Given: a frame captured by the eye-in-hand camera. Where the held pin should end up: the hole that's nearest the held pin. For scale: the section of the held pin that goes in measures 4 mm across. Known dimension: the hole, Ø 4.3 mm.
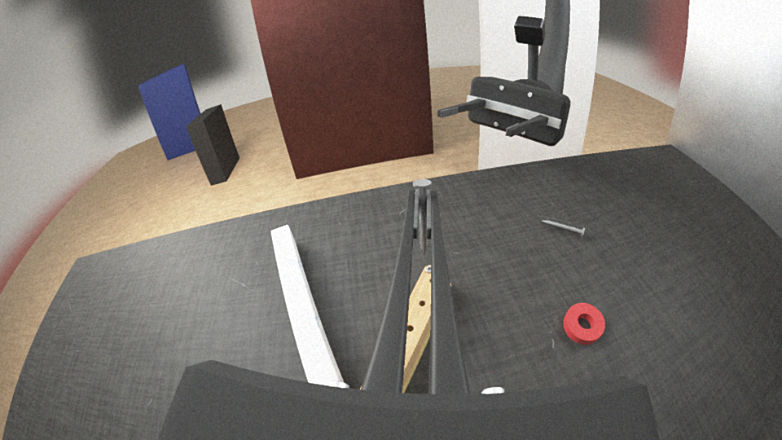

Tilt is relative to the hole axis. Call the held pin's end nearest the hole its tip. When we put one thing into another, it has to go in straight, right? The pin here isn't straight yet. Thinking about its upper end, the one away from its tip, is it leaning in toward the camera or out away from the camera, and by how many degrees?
Out away from the camera, 10 degrees.
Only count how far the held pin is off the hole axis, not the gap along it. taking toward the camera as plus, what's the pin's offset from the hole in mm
-4 mm
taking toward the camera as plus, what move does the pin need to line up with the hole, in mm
+4 mm
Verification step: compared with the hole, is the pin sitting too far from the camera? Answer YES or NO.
YES
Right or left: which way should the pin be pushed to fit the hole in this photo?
It should be pushed to the left.
